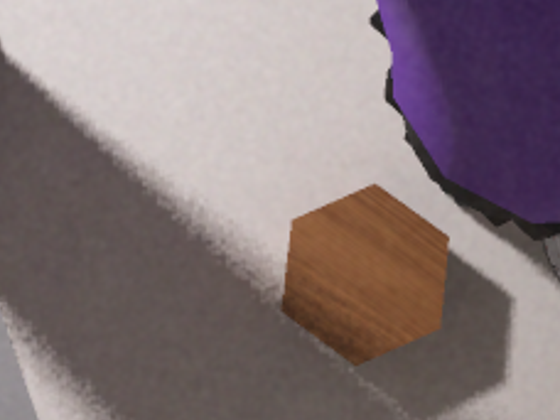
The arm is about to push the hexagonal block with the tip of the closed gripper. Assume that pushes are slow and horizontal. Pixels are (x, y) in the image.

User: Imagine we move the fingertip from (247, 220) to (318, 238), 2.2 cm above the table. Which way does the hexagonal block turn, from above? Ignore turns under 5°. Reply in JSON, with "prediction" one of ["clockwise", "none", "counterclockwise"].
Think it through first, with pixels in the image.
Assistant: In the image, it goes mostly right.
The center of mass is at (365, 275).
The push's line passes above the center of mass.
Pushing right, above the center of mass, turns it clockwise.
Answer: {"prediction": "clockwise"}
